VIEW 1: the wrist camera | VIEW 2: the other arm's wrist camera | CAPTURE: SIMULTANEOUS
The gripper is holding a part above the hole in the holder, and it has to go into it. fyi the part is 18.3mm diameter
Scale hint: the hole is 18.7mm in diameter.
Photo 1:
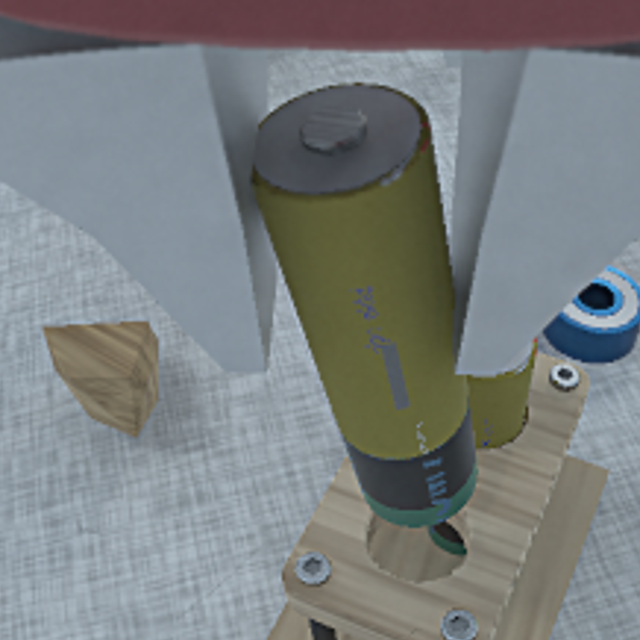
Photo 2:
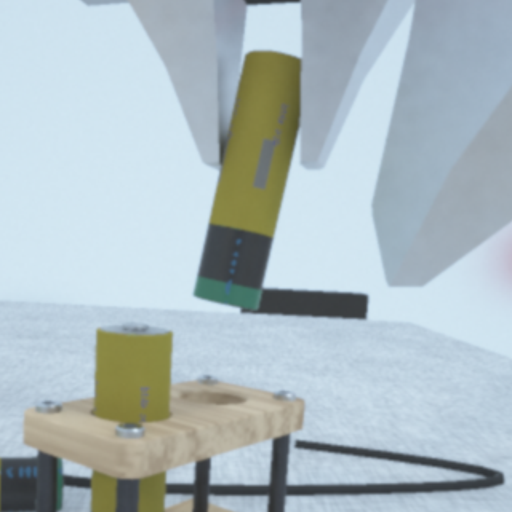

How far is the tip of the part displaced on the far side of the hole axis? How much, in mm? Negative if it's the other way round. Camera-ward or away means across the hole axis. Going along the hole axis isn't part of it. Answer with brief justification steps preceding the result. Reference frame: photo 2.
Photo 2: leading end at (224, 303), hole at (212, 396)
Photo 1: leading end at (418, 475), hole at (418, 534)
Let g be the gap along the axis, d the offset away from photo 2's camera, and s the offset to the right in photo 2
s ≈ 1.8 mm
In photo 2 it looks 25.8 mm out along the axis: 0.98 g + 0.21 d = 25.8
In photo 1 it looks 9.0 mm out along the axis: 0.5 g - 0.82 d - 0.27 s = 9.0
Solving: g = 25.5 mm, d = 4.0 mm
So: 4.0

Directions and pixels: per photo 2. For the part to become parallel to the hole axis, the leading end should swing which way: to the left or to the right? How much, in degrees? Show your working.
Leading end at (224, 303)
50 mm back along its center line: (266, 119)
If it were straight, that would be at (236, 114)
The difference has a component of 30.2 px to the right
At about 3.79 px/mm, that's 30.2 / 3.79 = 8.0 mm
Its tail end leans asin(8.0 / 50) = 9° that way, so its leading end points to the left
So: 9° right

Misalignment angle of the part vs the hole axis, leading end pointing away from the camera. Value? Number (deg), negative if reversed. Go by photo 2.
-2

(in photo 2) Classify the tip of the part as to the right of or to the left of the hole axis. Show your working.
Leading end at (224, 303), hole at (212, 396)
Gap along the axis ≈ 25.5 mm
Pushed straight in, it lands at (219, 394)
Its miss has a component of 6.6 px to the right
Scale that way ≈ 3.6 px/mm
Offset = 6.6 / 3.6 = 1.8 mm
So: right
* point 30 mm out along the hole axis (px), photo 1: (424, 434)
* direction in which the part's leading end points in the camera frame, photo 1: [0.16, 0.50, 0.85]
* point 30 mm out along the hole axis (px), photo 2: (218, 287)
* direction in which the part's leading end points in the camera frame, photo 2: [-0.21, 0.97, 0.14]
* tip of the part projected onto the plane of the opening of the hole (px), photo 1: (414, 555)
